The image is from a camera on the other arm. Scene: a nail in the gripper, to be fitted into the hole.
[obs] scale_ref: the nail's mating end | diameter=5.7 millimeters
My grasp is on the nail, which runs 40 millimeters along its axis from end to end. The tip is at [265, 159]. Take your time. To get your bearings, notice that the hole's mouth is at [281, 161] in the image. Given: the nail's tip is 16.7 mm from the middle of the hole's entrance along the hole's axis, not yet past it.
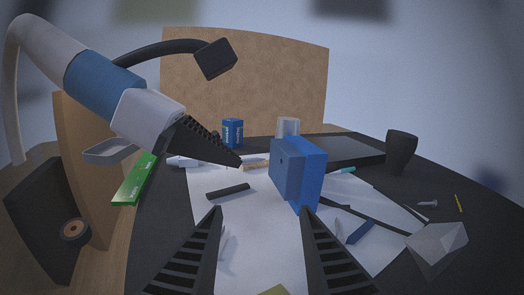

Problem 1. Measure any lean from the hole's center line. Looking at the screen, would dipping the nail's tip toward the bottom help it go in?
Yes

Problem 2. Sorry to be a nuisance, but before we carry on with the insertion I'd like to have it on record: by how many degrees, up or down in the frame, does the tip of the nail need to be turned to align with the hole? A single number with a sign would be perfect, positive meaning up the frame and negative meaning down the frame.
-4°

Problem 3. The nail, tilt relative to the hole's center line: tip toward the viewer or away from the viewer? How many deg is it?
Hard to tell from this view: probably between 21° toward and 12° away. I'd look again from closer, or from another side.

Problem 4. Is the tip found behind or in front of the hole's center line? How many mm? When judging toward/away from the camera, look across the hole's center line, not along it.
Hard to tell from this view: probably between 4.0 mm in front and 9.0 mm behind. A closer look or another angle would help.

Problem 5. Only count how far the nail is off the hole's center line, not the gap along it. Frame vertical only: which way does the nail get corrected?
Toward the bottom
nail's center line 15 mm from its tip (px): [250, 160]
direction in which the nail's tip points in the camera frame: [0.98, -0.10, 0.19]
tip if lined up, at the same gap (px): [265, 162]
